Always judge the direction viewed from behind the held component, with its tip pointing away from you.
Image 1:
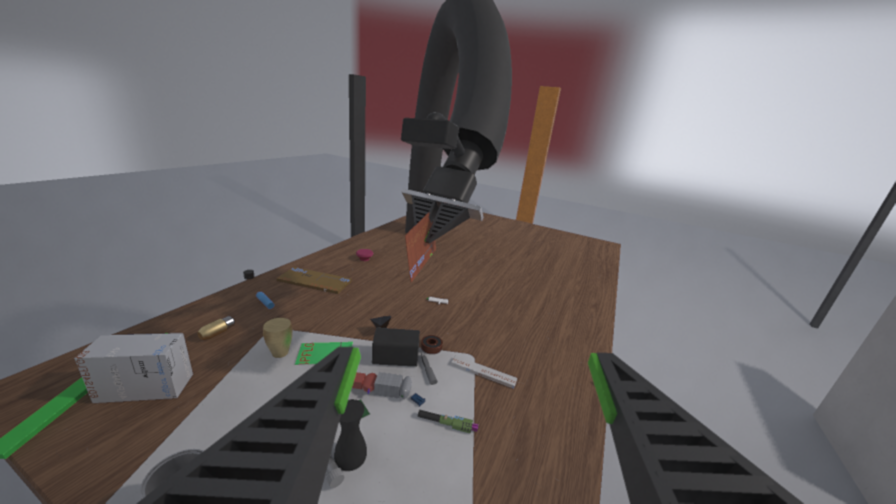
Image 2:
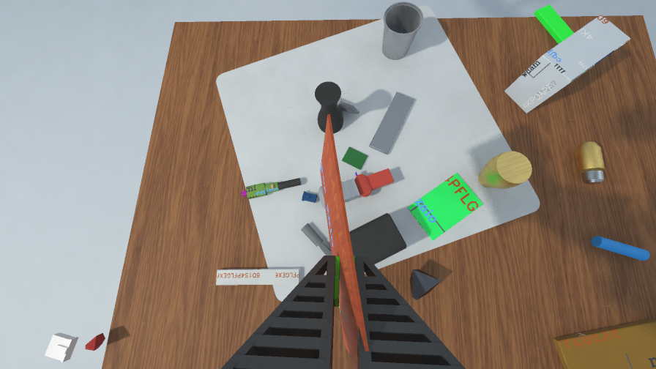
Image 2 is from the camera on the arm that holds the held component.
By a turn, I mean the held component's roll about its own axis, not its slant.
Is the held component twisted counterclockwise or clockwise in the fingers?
clockwise

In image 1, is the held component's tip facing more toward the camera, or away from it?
toward
